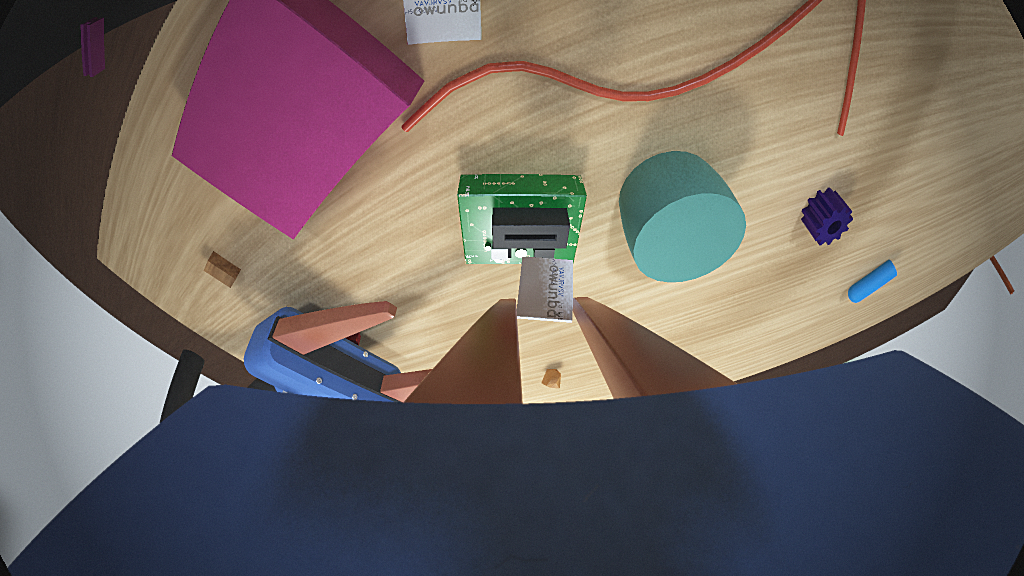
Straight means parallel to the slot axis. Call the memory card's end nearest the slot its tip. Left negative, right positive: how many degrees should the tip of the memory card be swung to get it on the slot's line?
-7°
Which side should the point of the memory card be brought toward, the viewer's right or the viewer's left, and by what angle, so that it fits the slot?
The viewer's left, 7°
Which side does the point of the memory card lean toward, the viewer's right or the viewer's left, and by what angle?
The viewer's right, 7°
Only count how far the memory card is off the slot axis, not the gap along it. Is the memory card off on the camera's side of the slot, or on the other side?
the other side
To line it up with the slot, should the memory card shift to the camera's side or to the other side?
the camera's side
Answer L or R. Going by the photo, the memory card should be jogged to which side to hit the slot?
L
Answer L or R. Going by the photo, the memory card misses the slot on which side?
R
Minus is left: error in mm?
7 mm
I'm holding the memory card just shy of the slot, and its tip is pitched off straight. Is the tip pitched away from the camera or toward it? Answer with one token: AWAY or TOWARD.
TOWARD
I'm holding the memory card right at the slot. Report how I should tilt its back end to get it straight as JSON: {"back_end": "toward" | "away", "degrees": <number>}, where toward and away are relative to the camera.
{"back_end": "toward", "degrees": 6}
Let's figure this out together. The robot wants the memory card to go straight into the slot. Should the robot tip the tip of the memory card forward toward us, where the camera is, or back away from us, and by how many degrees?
Back away from us, 6 degrees.
